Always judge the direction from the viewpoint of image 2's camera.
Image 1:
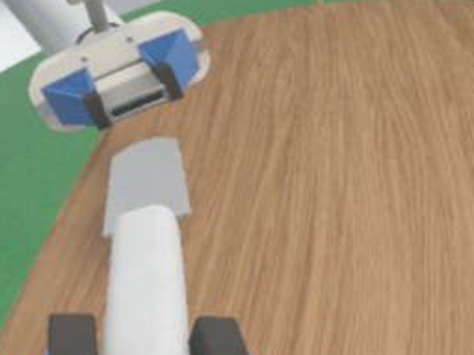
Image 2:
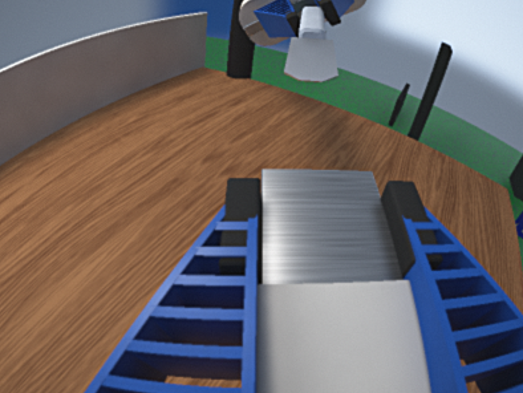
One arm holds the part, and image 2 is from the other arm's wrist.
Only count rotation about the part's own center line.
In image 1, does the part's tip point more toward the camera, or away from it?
Away
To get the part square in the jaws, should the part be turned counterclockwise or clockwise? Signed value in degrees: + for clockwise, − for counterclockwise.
-26.9
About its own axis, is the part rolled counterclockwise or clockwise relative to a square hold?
Clockwise
